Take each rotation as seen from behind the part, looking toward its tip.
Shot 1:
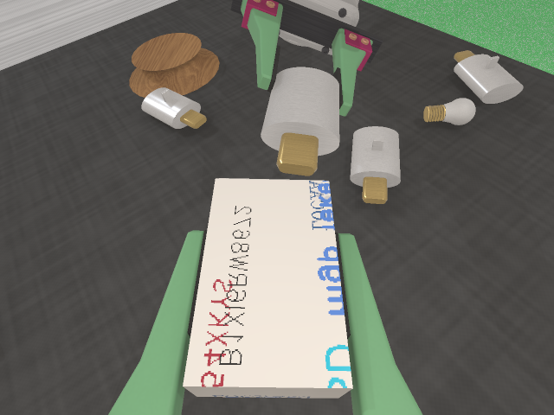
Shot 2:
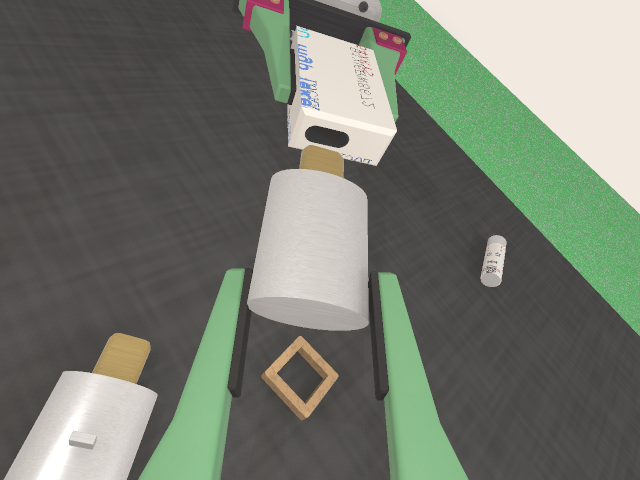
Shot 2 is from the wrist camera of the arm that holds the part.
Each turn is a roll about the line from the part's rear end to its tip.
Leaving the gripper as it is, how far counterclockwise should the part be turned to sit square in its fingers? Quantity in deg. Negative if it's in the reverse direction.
15
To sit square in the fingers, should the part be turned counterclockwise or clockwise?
counterclockwise
